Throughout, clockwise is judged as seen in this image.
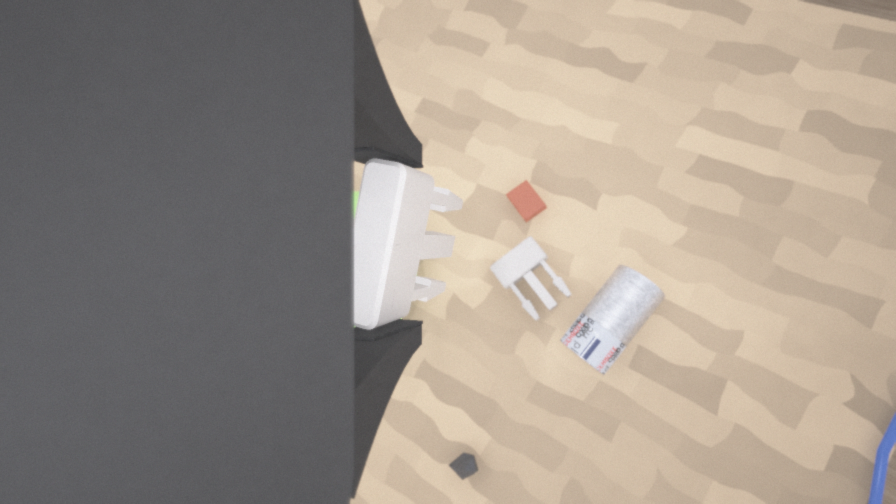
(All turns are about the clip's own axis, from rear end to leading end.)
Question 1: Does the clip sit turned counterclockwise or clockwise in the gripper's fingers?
Clockwise
